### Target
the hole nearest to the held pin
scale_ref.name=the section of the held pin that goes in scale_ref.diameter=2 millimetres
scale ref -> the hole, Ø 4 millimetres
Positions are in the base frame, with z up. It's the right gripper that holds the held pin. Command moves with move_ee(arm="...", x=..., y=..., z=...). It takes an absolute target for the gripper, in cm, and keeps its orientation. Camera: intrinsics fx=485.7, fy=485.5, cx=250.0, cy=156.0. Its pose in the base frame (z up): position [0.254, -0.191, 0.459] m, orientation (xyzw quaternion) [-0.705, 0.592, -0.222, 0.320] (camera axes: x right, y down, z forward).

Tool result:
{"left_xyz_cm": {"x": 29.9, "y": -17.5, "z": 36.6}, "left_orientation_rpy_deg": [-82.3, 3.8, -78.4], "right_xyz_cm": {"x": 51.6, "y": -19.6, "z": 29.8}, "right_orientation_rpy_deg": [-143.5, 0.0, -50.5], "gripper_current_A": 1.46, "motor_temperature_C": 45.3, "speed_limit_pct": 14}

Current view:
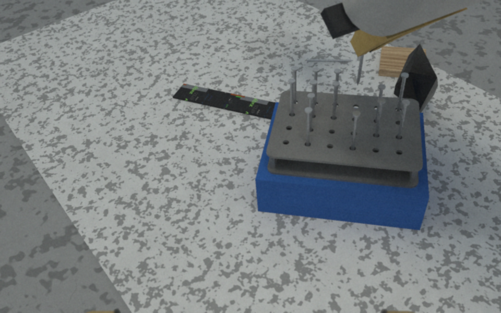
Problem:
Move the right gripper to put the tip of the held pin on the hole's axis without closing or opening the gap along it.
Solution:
move_ee(arm="right", x=51.5, y=-19.6, z=29.8)
